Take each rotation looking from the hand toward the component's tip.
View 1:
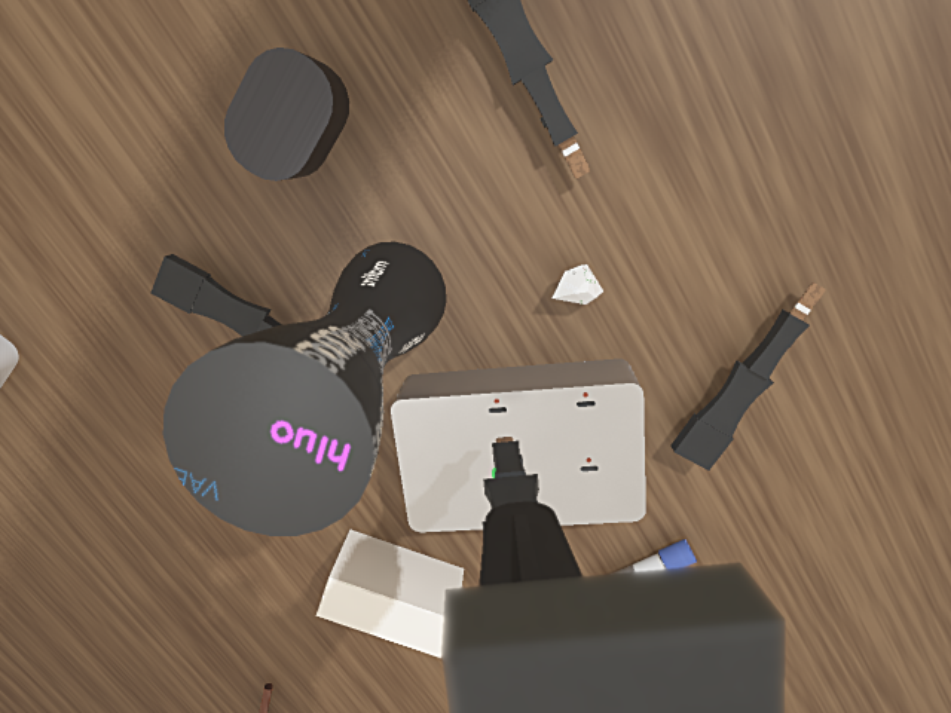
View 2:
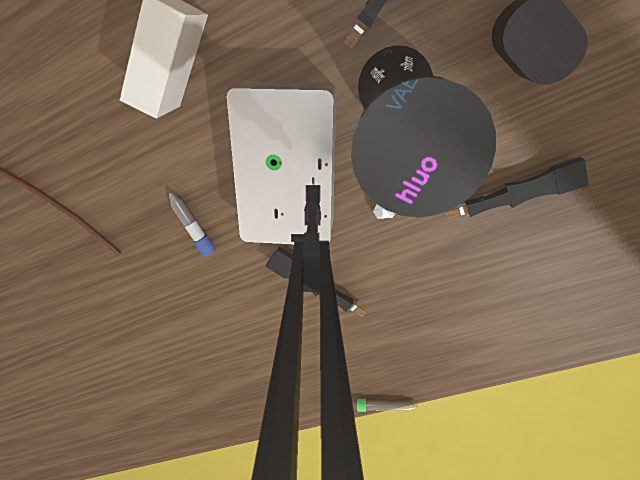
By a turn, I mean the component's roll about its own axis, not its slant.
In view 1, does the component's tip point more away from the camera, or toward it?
away
